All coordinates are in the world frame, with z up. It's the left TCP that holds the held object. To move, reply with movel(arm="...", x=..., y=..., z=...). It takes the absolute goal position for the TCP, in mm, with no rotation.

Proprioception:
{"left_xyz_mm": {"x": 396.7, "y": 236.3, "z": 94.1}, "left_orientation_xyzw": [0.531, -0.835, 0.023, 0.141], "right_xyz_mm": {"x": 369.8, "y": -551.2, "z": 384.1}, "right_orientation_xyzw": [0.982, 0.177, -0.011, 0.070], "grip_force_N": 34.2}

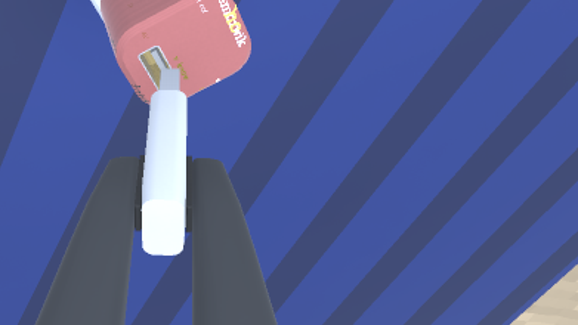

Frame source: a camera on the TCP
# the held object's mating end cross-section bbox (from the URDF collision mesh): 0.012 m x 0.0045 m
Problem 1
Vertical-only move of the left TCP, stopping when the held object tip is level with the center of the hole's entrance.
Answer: movel(arm="left", x=396.7, y=236.3, z=91.4)
